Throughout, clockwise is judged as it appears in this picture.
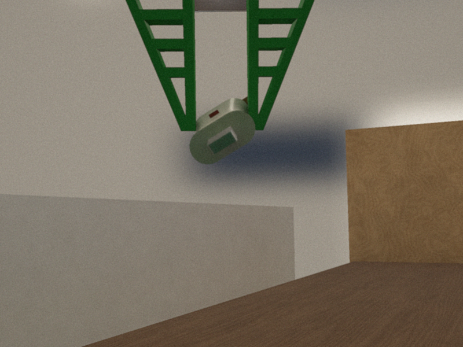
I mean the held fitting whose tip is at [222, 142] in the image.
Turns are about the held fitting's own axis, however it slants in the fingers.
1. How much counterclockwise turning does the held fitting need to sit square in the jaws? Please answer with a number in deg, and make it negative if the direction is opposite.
-31
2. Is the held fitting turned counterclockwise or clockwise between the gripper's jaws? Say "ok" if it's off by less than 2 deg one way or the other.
counterclockwise
